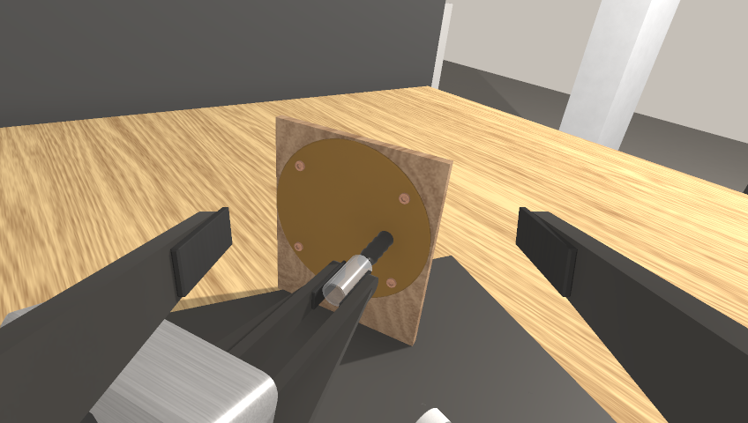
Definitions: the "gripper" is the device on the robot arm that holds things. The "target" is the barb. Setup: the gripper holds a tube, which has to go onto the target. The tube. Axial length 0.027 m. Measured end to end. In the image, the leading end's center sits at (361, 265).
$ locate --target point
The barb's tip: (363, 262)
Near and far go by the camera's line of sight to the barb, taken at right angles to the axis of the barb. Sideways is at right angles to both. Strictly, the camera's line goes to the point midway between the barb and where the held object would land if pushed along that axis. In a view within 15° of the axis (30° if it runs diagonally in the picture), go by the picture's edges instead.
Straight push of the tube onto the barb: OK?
Yes. It's lined up and straight, so slide it straight on.

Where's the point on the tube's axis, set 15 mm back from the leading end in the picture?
(346, 280)

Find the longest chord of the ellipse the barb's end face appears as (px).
15 px

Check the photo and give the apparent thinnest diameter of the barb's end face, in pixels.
11 px

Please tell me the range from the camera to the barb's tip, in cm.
21.7 cm

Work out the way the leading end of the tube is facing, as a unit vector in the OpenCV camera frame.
[0.44, -0.40, 0.80]

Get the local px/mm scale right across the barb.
1.9

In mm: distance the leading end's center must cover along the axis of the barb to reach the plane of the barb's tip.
2.8 mm

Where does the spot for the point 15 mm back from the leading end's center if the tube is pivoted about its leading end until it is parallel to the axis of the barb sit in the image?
(347, 280)

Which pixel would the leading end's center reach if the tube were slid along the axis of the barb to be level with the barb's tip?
(363, 262)
